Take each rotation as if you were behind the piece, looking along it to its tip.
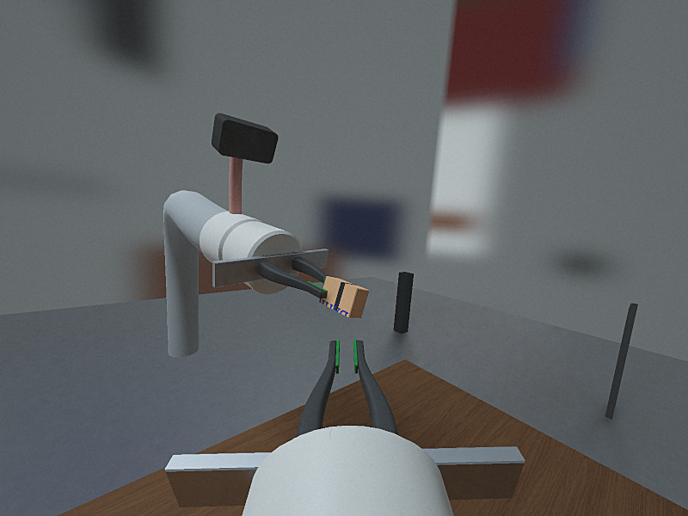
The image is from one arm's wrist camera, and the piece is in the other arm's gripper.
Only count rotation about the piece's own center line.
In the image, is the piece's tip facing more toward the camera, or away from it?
toward

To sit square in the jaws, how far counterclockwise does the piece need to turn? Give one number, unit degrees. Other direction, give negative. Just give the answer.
-17

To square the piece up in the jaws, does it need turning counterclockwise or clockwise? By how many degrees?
17 degrees clockwise
